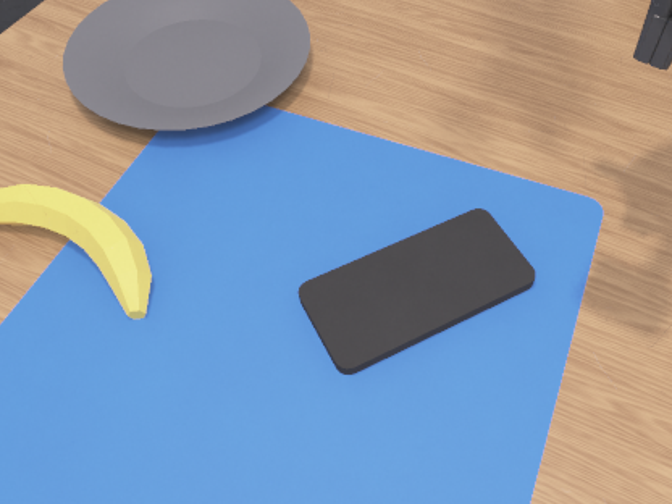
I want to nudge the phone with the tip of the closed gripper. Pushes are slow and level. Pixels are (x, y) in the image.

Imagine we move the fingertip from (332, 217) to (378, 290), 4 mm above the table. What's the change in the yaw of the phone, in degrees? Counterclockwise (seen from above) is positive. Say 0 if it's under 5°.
22
